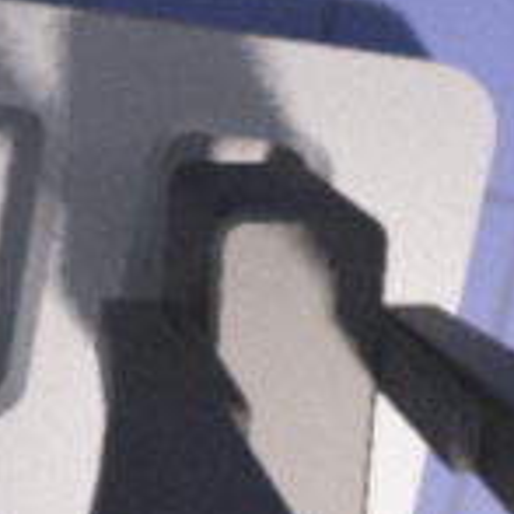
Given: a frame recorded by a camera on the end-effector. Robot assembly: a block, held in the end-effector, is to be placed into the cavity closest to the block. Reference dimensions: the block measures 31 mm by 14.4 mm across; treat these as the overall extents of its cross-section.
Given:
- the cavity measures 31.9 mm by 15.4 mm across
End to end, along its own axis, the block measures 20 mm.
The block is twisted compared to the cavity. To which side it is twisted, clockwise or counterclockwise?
Counterclockwise
